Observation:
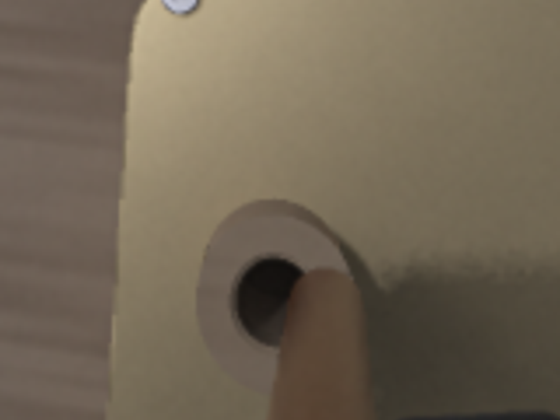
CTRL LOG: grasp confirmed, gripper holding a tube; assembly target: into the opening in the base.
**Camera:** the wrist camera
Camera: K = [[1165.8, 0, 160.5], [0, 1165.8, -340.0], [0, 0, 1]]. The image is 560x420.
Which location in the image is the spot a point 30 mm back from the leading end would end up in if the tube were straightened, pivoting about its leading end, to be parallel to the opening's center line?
(350, 403)
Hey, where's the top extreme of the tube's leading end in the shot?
(325, 267)
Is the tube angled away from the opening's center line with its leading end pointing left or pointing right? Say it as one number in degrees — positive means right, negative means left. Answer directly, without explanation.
3
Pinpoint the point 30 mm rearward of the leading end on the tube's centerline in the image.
(322, 401)
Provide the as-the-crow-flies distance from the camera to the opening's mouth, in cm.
12.5 cm
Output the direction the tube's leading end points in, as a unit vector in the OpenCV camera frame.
[0.14, 0.32, 0.94]
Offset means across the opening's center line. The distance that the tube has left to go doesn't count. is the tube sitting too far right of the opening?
yes
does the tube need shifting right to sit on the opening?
no
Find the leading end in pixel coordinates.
(326, 308)
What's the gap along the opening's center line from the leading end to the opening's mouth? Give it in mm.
Can't tell exactly from nearly end-on: probably 0 to 10 mm. A look from the side would settle it.
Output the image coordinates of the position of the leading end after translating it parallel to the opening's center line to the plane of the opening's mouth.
(324, 301)
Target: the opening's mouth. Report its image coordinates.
(276, 303)
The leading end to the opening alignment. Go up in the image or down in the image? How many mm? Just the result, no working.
0 mm
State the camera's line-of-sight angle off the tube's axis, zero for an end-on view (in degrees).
10°
